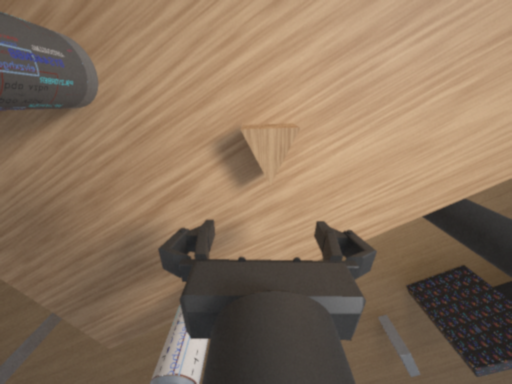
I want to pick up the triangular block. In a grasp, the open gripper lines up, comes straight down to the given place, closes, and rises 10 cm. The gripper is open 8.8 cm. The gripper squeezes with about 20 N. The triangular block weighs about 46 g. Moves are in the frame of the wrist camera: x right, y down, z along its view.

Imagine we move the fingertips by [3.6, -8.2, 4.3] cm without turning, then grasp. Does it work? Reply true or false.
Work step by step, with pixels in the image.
Open fingertips: [256, 145] and [336, 146]
Their height above the table: 2.4 cm
Way in: a finger hits the triangular block at [256, 141].
Answer: false

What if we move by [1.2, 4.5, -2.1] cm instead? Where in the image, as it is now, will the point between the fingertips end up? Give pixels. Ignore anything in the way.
[281, 292]

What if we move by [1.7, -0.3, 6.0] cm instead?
[276, 215]

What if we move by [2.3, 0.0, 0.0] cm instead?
[291, 228]

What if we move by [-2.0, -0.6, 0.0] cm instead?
[241, 221]

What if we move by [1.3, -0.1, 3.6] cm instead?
[275, 220]

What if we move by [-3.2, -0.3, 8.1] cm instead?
[237, 214]

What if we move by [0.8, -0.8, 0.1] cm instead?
[274, 218]

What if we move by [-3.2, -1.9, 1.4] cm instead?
[230, 205]
